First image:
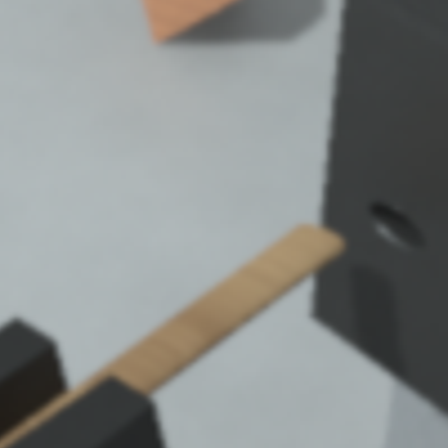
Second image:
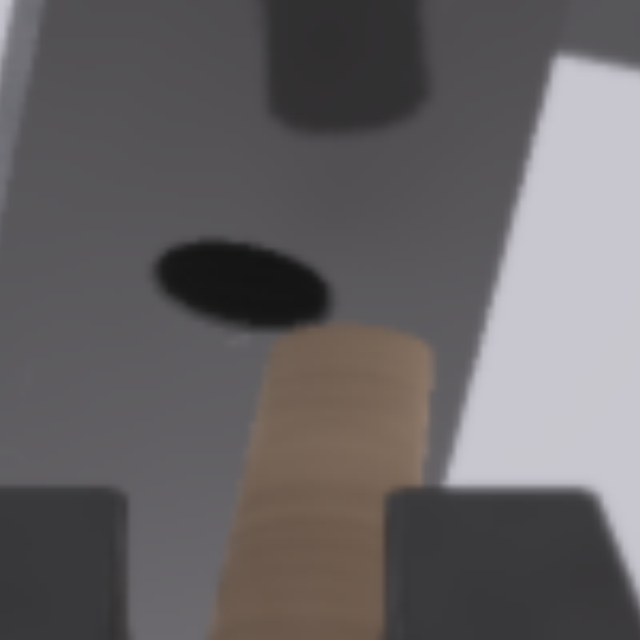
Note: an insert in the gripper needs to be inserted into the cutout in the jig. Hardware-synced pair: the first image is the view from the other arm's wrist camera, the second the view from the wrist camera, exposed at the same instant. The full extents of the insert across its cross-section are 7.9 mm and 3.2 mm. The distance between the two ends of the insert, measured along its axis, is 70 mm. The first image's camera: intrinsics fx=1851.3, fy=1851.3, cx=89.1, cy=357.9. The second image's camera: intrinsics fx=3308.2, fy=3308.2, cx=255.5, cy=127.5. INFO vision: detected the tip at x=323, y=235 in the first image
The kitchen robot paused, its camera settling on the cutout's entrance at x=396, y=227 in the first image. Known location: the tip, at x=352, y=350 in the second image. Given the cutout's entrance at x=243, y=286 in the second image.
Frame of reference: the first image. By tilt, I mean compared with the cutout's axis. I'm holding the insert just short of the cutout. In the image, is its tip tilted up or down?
Up

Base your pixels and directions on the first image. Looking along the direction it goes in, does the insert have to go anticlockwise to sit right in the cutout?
No

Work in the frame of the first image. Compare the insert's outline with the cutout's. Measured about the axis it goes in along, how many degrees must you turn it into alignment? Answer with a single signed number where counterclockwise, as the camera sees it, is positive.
-12.3 degrees

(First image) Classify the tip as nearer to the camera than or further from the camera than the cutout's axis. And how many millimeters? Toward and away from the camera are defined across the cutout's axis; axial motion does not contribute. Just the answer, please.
3.8 mm further

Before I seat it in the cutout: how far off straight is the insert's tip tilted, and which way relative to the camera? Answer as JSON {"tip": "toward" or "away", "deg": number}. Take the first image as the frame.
{"tip": "away", "deg": 2.4}

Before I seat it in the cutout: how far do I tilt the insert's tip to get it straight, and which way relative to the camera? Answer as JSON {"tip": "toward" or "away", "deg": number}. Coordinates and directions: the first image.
{"tip": "toward", "deg": 2.4}

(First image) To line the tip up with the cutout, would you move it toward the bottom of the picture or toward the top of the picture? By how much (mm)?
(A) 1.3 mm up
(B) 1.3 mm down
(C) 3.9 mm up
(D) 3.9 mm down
D

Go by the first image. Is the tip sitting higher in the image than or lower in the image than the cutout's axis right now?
higher
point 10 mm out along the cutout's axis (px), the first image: x=340, y=262
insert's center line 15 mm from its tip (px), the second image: x=332, y=475
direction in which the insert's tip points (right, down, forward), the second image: [0.09, -0.31, 0.95]
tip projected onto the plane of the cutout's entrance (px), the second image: x=350, y=294
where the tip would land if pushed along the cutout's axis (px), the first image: x=364, y=210

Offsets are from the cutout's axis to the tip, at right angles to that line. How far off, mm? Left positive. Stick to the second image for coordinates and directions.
-5.4 mm

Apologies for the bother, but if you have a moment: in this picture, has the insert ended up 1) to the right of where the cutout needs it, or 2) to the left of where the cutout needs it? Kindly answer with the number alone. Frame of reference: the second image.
1

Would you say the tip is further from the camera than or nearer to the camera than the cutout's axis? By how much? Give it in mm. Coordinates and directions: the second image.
0.4 mm further

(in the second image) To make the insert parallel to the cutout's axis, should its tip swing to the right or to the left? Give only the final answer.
left

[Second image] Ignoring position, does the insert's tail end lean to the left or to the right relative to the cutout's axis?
left
